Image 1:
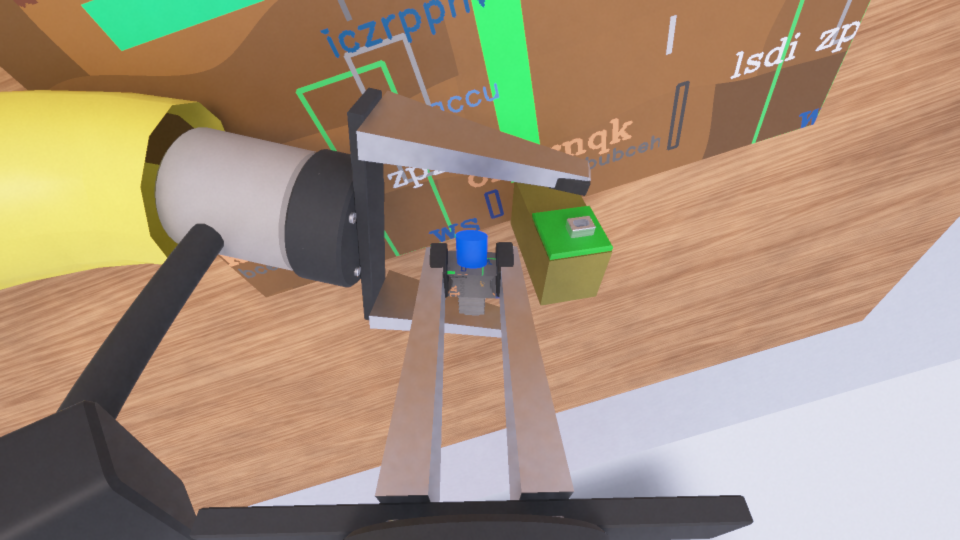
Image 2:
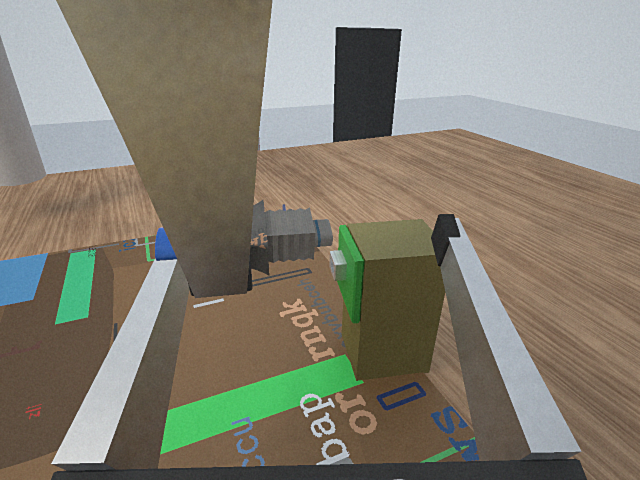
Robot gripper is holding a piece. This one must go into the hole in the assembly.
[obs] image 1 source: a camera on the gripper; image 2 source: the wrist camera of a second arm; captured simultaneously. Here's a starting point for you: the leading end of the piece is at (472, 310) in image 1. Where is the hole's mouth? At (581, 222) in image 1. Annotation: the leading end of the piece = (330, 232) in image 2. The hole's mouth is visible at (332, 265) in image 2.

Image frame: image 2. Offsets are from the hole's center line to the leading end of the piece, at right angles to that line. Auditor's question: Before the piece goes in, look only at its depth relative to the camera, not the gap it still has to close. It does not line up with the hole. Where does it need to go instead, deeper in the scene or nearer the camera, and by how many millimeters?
Deeper in the scene, 95.9 mm
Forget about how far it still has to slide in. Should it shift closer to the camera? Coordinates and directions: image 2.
No
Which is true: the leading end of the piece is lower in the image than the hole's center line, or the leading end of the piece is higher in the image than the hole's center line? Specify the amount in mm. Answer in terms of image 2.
Higher, 12.3 mm
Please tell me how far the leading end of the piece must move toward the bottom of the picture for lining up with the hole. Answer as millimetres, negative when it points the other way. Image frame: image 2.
12.3
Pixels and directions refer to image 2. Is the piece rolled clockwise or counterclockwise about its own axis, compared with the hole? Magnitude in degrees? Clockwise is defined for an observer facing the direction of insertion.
Clockwise, 14.9°
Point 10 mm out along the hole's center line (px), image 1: (584, 209)
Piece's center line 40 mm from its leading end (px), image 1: (471, 247)
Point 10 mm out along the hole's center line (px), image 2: (313, 267)
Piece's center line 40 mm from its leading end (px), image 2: (182, 242)
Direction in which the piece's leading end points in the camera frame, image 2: [0.98, -0.07, 0.16]
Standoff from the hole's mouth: 16.8 mm
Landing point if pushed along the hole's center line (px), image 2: (387, 228)
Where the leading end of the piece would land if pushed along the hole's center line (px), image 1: (472, 331)
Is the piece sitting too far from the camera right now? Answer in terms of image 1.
No
